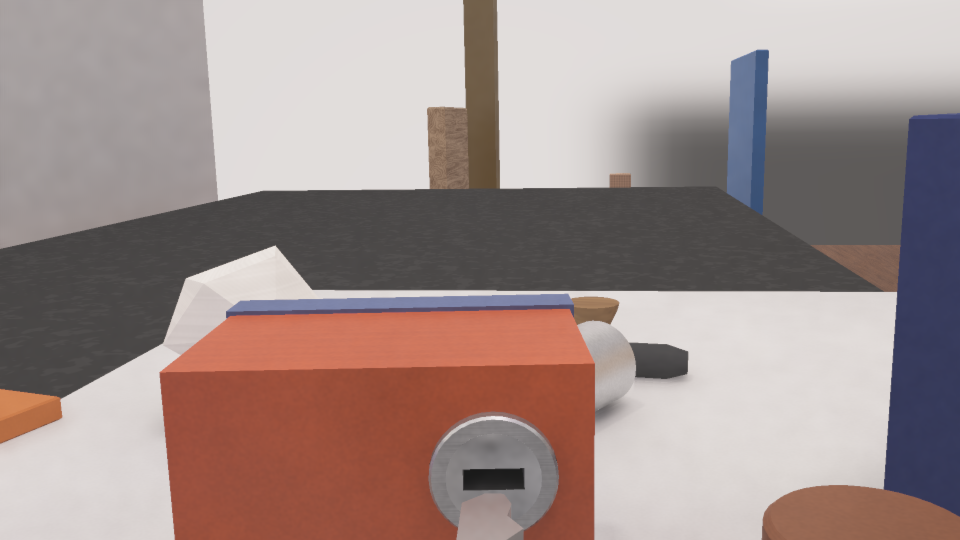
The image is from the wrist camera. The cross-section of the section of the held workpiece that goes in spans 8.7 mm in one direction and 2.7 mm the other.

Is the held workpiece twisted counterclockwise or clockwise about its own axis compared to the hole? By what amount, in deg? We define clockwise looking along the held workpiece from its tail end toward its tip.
clockwise, 1 deg

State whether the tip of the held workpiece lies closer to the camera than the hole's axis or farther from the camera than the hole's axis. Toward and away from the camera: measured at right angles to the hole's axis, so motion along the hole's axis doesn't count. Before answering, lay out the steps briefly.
Tip at (494, 502), hole at (493, 479)
Gap along the axis ≈ 10.6 mm
Pushed straight in, it lands at (493, 471)
Its miss has a component of 8.2 px closer to the camera
Scale that way ≈ 6.2 px/mm
Offset = 8.2 / 6.2 = 1.3 mm
So: closer

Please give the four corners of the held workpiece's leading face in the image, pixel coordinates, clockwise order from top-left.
(485, 493), (503, 493), (503, 512), (485, 511)

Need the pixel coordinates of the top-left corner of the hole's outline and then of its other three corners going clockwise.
(462, 469), (524, 468), (524, 489), (463, 490)

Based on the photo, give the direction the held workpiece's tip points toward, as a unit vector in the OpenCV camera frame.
[0.05, -0.18, 0.98]
